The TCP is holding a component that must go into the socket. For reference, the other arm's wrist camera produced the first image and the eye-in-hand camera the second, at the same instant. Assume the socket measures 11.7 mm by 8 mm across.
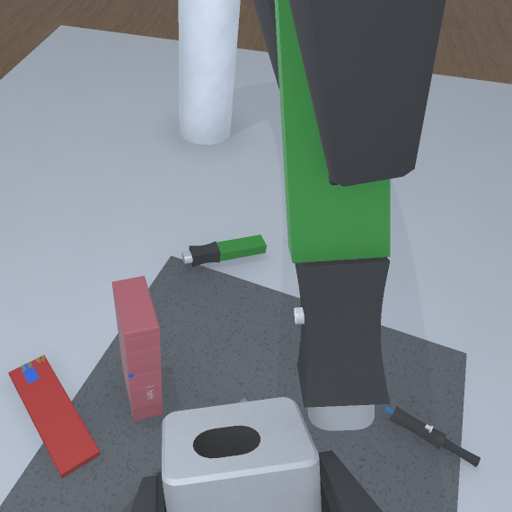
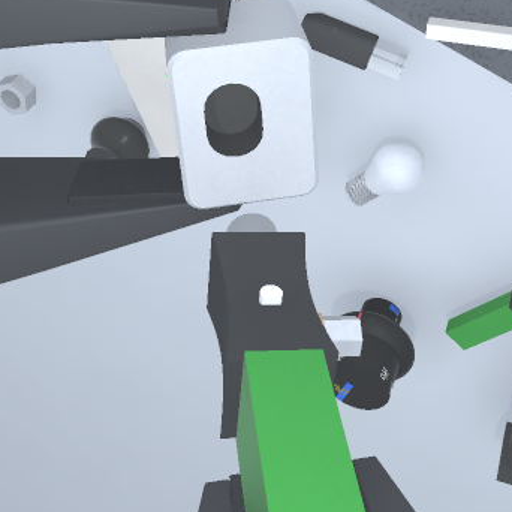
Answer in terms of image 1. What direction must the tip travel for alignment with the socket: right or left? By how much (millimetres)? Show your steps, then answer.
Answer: Tip at [341, 417], socket at [226, 441]
Gap along the axis ≈ 1.3 mm
Pushed straight in, it lands at [341, 423]
Its miss has a component of 115.6 px right
Scale that way ≈ 5.83 px/mm
Offset = 115.6 / 5.83 = 19.8 mm
Final answer: Left, 19.8 mm
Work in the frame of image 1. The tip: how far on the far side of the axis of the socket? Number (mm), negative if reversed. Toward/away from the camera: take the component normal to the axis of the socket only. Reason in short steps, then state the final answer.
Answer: Image 1: tip at [341, 417], socket at [226, 441]
Image 2: tip at [249, 242], socket at [233, 120]
Let g be the gap along the axis, d the offset away from image 1's camera, and s the offset to the right in image 1
s ≈ 19.8 mm
In image 1 it looks 1.8 mm out along the axis: 0.8 g + 0.59 d - 0.08 s = 1.8
In image 2 it looks -1.4 mm across the axis (right is positive): 0.96 d - 0.26 s = -1.4
Solving: g = 1.4 mm, d = 3.9 mm
Final answer: 3.9
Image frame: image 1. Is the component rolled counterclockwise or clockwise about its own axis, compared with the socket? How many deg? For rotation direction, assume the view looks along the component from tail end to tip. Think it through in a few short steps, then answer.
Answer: Across its tip, its midline runs from [310, 418] to [372, 416]
Matched to the socket, that would run from [311, 421] to [370, 413]
So it's rolled about 9° clockwise
Final answer: Clockwise, 9 deg
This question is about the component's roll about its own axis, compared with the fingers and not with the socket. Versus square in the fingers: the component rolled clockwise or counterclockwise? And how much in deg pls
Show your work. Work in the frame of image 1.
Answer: Across its tip, its midline runs from [310, 418] to [372, 416]
Square in the fingers, that would run from [311, 421] to [370, 413]
So it's rolled about 9° clockwise
Final answer: Clockwise, 9 deg
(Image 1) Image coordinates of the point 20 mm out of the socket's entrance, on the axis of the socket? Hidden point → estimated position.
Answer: [215, 334]
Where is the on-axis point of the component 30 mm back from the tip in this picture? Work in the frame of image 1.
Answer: [336, 253]
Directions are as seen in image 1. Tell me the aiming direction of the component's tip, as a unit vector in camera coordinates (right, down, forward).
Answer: [0.09, 0.96, 0.27]
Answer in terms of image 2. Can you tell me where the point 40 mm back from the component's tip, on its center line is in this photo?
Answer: [290, 463]
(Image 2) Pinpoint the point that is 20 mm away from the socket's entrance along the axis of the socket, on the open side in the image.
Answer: [250, 201]
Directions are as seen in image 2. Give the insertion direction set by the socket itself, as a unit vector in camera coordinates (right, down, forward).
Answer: [-0.12, -0.47, 0.87]
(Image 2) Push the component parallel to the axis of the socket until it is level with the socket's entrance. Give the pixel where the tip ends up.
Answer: [248, 237]
